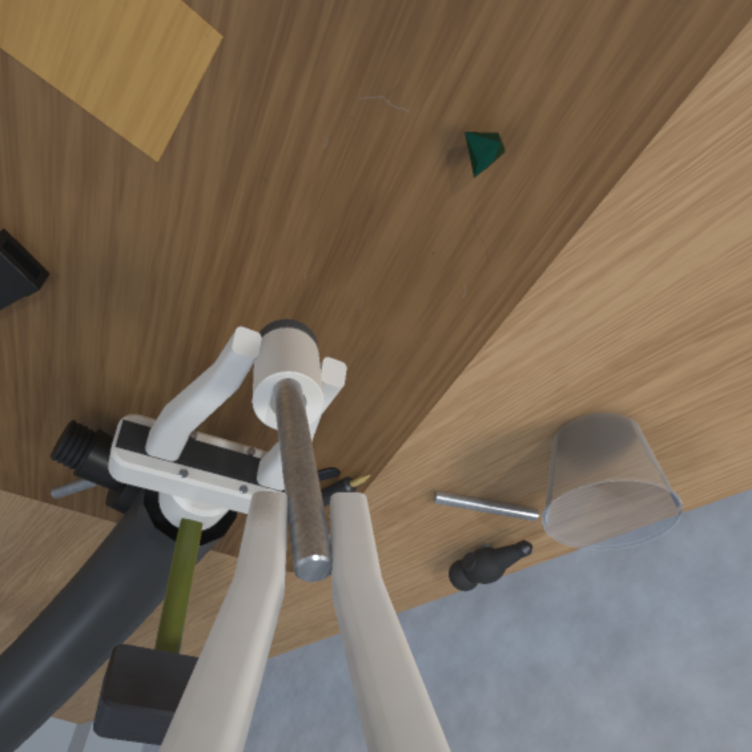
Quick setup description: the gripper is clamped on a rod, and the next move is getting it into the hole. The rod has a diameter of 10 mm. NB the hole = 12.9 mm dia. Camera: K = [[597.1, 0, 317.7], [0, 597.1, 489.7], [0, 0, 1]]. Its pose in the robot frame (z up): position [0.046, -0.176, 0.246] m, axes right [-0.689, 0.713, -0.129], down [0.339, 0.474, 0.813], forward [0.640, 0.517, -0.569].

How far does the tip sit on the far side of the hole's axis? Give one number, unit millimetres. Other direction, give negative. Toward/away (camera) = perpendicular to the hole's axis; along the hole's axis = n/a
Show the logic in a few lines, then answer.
Tip at [287, 389], hole at [288, 403]
Gap along the axis ≈ 0.4 mm
Pushed straight in, it lands at [287, 388]
Its miss has a component of 14.2 px to the near side
Scale that way ≈ 2.44 px/mm
Offset = 14.2 / 2.44 = 5.8 mm
Final answer: -5.8

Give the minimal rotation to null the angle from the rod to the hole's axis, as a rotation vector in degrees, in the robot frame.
[3, 2, 1]

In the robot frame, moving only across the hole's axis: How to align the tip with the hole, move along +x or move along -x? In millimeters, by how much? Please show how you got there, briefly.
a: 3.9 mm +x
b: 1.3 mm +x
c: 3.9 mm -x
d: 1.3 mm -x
Move right ≈ 0.1 mm, along [-0.67, 0.72, -0.18]
Move to the far side ≈ 5.8 mm, along [0.69, 0.69, 0.21]
x: 0.1 × -0.67 + 5.8 × 0.69 = 3.9 mm
Final answer: a

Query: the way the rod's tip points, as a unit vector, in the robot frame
[0.32, -0.03, -0.95]

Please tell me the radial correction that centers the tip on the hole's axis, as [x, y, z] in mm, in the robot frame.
[3.9, 4.1, 1.2]

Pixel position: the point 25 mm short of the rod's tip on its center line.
[294, 434]

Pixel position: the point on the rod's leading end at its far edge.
[287, 400]
